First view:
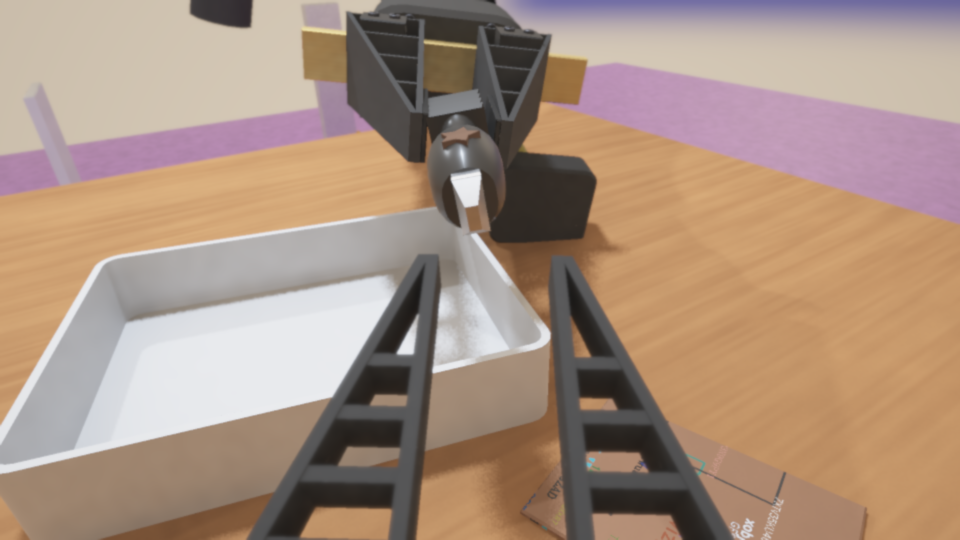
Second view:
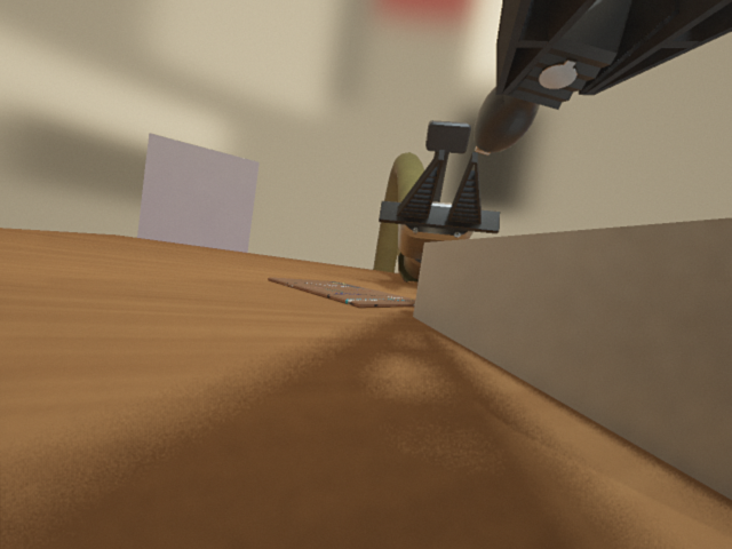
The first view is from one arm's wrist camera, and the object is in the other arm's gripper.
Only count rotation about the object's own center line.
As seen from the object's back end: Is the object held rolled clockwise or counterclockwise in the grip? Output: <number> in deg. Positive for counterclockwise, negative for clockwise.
-16
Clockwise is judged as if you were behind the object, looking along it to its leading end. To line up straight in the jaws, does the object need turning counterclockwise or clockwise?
counterclockwise
